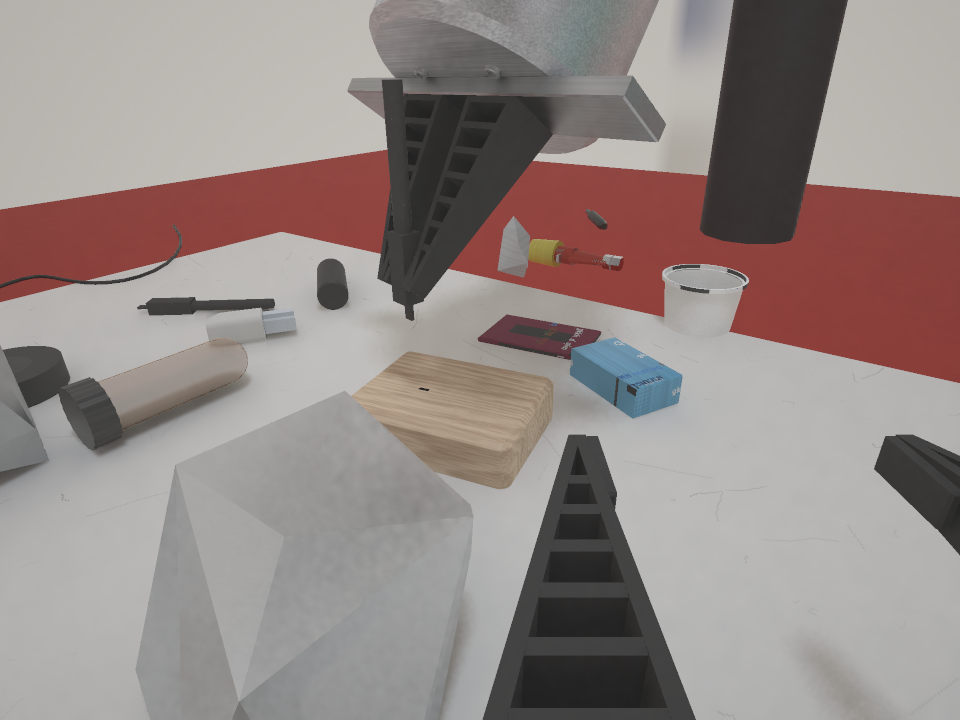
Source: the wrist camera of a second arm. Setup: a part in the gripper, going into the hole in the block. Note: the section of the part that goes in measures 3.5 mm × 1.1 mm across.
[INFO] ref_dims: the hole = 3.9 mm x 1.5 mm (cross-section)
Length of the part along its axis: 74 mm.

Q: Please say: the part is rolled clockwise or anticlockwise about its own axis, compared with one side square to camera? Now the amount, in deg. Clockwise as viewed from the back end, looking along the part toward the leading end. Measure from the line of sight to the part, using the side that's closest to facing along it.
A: Can't tell exactly from this view: somewhere between 8° anticlockwise and 53° anticlockwise. I'd look again from closer, or from another side.
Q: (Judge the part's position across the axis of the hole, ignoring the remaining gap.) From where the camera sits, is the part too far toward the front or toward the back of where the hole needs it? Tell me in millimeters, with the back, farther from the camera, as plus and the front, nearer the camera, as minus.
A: +3 mm
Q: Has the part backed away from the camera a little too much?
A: Yes
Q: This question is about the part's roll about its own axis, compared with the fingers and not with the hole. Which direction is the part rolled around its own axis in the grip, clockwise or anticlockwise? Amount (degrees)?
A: Hard to tell from this view: probably between 12° clockwise and 33° anticlockwise. I'd look again from closer, or from another side.
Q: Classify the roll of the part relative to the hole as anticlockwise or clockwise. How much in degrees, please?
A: Can't tell exactly from this view: somewhere between 58° clockwise and 12° clockwise. A closer look or another angle would help.
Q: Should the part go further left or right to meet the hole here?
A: right
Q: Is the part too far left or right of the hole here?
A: left
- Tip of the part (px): (409, 319)
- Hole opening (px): (423, 389)
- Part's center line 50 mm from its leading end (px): (398, 166)
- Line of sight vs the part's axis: 68°
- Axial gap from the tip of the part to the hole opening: 26 mm
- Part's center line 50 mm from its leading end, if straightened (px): (398, 166)
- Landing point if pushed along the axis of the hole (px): (415, 386)
